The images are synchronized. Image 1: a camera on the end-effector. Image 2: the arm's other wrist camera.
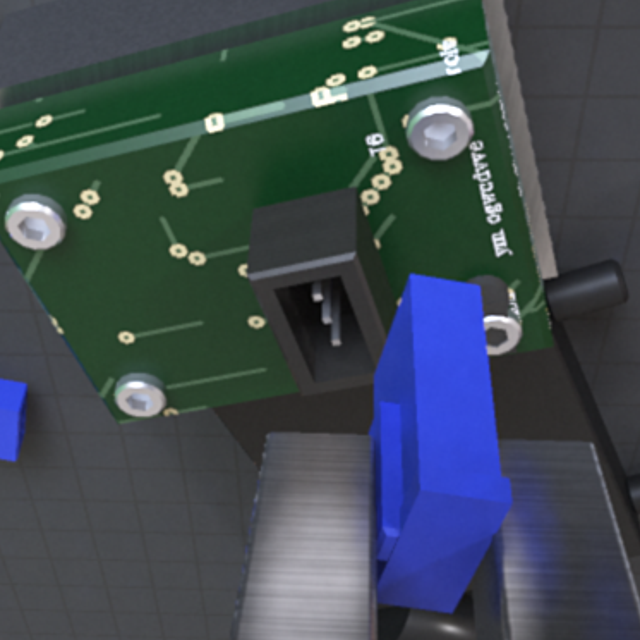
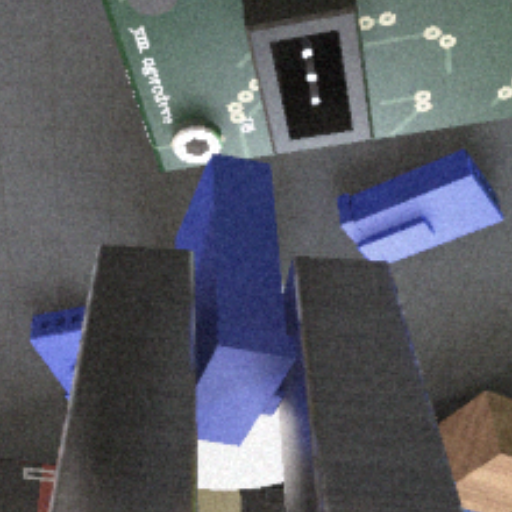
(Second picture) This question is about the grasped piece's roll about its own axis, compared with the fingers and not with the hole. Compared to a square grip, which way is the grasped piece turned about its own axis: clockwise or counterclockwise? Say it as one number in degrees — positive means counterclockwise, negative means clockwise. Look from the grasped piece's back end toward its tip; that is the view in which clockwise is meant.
-11

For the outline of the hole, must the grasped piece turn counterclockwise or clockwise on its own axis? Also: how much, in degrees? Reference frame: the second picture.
Counterclockwise, 28 deg

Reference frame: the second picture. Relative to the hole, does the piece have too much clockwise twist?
Yes.

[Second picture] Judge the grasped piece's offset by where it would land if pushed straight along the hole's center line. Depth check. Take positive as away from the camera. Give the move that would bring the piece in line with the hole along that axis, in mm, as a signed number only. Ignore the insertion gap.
-6.1

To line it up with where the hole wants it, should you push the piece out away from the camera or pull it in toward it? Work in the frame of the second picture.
Pull in

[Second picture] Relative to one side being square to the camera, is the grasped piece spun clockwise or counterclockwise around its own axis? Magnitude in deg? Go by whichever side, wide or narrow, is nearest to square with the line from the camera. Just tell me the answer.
Clockwise, 19 deg
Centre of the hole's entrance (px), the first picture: (326, 331)
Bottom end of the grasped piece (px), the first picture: (424, 330)
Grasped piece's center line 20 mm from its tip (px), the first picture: (436, 540)
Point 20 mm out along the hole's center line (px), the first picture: (321, 514)
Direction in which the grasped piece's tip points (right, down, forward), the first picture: [0.05, -0.70, 0.71]
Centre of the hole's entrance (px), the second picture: (313, 88)
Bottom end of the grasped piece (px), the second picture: (221, 199)
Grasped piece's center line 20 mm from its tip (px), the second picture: (229, 385)
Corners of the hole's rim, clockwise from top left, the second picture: (269, 41), (338, 29), (353, 130), (289, 140)
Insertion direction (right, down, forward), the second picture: [0.05, -0.70, 0.71]
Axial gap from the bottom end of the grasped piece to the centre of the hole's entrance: 7.5 mm
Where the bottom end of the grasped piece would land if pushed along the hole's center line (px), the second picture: (219, 143)
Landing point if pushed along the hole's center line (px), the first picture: (420, 269)
